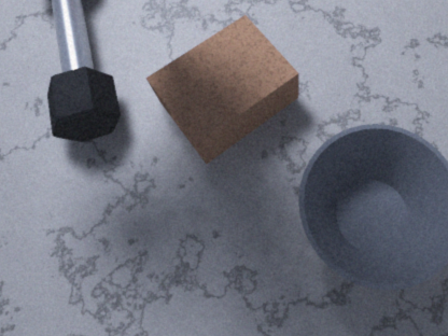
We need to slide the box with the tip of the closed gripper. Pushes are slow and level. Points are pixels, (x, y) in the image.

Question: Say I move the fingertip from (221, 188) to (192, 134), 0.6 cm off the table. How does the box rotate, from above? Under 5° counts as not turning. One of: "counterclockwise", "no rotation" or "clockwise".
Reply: clockwise
